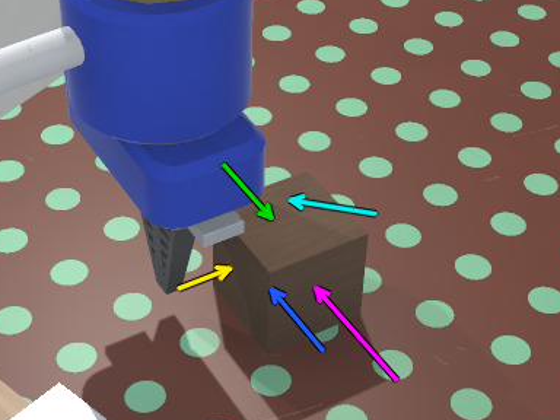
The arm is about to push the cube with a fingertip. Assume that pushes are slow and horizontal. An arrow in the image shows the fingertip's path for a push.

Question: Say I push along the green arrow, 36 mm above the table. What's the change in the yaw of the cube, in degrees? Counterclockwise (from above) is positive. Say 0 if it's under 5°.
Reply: 0
